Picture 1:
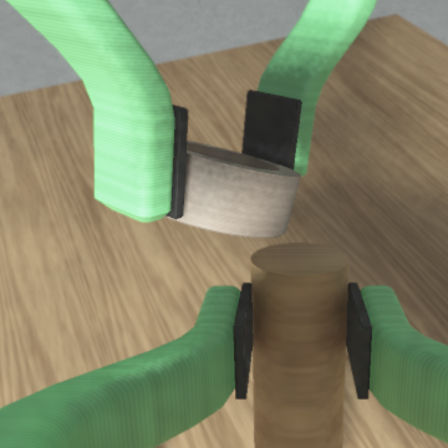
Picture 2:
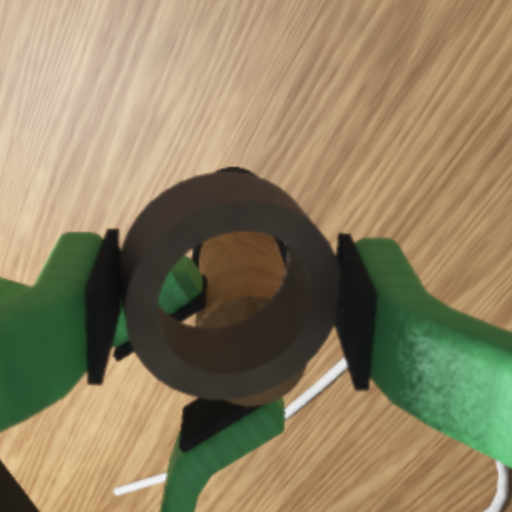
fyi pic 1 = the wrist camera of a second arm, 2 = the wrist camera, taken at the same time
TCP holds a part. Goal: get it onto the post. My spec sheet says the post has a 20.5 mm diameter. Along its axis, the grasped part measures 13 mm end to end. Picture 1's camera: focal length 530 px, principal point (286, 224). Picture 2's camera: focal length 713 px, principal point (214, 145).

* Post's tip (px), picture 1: (299, 257)
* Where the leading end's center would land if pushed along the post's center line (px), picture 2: (218, 250)
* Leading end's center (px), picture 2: (218, 265)
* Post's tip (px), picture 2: (251, 351)
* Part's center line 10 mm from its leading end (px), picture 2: (232, 295)

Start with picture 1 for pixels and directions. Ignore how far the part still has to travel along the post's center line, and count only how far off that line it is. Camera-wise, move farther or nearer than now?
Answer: Nearer

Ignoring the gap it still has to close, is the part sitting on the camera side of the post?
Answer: No

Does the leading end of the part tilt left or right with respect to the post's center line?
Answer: Left

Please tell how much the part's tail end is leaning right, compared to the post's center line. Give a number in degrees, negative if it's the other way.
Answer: 15.0

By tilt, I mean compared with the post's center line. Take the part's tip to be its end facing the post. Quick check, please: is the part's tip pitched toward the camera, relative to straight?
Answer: Yes
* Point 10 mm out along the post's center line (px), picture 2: (254, 377)
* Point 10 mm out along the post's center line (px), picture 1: (300, 211)
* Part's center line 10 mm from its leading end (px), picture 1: (223, 168)

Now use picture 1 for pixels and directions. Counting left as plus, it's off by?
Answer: 18.2 mm
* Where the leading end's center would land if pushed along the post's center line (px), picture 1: (214, 249)
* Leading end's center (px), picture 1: (212, 213)
